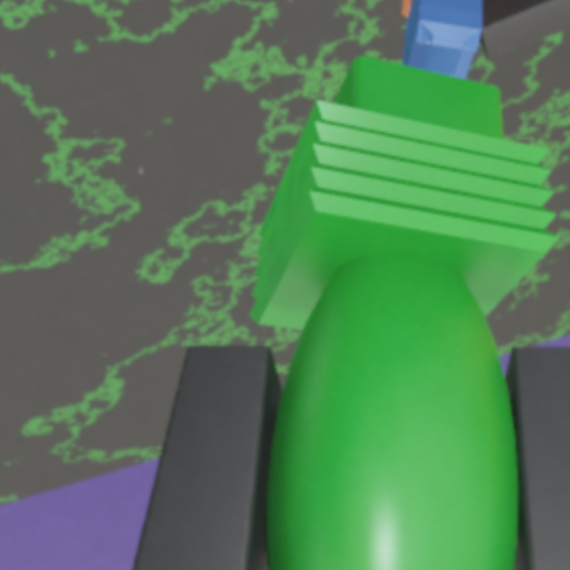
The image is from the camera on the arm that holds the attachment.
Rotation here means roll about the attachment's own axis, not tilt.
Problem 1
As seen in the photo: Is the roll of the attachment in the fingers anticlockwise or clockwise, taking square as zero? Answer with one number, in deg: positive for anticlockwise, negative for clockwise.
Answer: -19

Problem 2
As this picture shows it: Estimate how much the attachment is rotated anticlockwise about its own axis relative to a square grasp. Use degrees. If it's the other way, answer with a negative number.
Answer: -19

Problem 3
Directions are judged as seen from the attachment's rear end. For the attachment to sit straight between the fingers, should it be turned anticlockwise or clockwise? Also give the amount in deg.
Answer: 19° anticlockwise

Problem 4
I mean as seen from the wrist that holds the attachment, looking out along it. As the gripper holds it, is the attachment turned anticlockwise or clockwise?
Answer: clockwise

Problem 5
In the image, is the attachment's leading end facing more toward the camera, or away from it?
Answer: away
